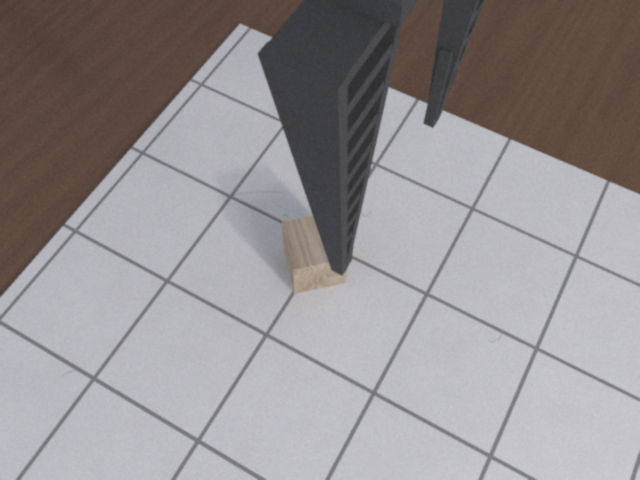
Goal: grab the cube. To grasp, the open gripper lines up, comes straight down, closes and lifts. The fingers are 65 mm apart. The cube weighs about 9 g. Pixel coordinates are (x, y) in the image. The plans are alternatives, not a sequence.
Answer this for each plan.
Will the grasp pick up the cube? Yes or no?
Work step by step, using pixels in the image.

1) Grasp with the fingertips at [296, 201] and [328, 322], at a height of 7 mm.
Way in: clear.
The fingers overlap it by 18 mm from their tips.
Width at the pads: 24 mm
Once gripped, the pads press on it head-on.
Weight: about 9 g
Center of mass: [314, 253], 1 mm horizontally from the middle of where it's gripped
The pads can hold that.
Answer: Yes

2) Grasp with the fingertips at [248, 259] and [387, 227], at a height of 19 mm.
Way in: clear.
The fingers overlap it by 5 mm from their tips.
Width at the pads: 23 mm
Once gripped, the pads press on it head-on.
Weight: about 9 g
Center of mass: [314, 253], 1 mm horizontally from the middle of where it's gripped
The pads can hold that.
Answer: Yes

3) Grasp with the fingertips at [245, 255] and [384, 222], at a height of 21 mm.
Way in: clear.
The fingers overlap it by 4 mm from their tips.
Width at the pads: 24 mm
Once gripped, the pads press on it head-on.
Weight: about 9 g
Center of mass: [314, 253], 2 mm horizontally from the middle of where it's gripped
The pads can hold that.
Answer: Yes

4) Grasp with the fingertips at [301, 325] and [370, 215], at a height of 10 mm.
Way in: clear.
The fingers overlap it by 14 mm from their tips.
They meet a corner or a slope.
That's too steep for friction to hold.
Answer: No

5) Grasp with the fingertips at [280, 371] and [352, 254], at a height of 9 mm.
Way in: clear.
The fingers overlap it by 16 mm from their tips.
They only catch its edge, so the first finger pushes it aside.
Answer: No
